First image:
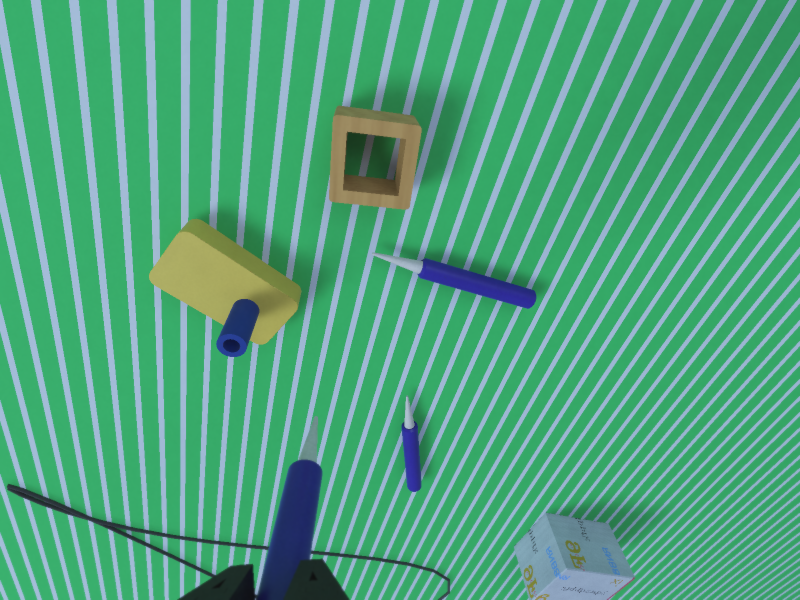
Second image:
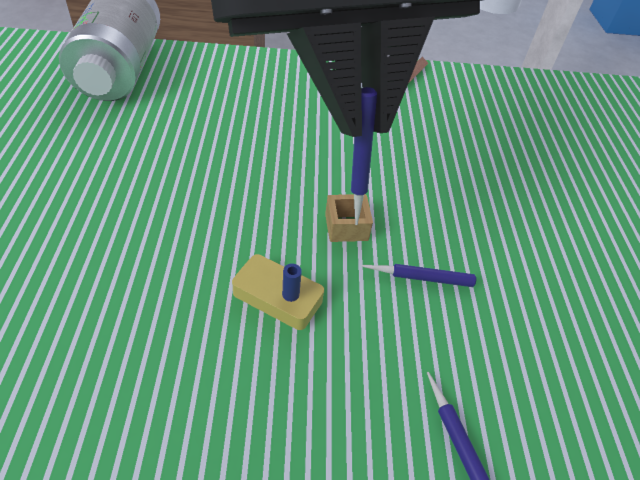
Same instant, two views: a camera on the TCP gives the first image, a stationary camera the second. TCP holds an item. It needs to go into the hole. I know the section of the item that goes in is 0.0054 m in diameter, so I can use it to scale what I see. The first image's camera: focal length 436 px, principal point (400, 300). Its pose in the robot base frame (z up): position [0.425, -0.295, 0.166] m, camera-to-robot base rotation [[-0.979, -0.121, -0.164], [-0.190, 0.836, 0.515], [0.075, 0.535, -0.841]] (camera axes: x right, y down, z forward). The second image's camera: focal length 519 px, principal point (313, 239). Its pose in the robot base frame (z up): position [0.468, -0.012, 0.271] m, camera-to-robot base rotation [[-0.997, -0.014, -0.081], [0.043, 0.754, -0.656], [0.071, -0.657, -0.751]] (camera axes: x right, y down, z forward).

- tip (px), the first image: (316, 417)
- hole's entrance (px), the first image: (231, 345)
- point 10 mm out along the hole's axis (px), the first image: (224, 364)
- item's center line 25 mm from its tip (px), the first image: (303, 483)
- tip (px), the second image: (356, 224)
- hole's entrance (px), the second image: (292, 270)
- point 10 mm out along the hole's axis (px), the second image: (293, 259)
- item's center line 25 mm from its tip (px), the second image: (359, 184)
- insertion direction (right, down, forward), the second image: [-0.07, 0.66, 0.75]
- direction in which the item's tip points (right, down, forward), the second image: [-0.01, 0.77, 0.64]
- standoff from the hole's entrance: 34 mm
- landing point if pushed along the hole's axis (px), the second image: (348, 265)
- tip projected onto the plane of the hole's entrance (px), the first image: (324, 345)
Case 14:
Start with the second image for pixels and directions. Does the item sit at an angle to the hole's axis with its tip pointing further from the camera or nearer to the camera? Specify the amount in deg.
8° nearer
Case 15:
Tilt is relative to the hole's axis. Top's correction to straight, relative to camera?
8° toward the camera.
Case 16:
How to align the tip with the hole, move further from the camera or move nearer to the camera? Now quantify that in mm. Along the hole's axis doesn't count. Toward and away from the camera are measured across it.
9 mm nearer
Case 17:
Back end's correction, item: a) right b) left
a
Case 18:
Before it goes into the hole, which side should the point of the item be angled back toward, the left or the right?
It should be angled back toward the left.
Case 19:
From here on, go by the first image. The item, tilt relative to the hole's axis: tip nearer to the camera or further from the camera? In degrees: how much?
8° further
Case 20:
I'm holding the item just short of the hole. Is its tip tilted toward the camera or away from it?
Away from the camera.
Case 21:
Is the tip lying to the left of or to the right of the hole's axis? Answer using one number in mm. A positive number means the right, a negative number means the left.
+31
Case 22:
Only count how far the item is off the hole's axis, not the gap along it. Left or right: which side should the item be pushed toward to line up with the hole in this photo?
left
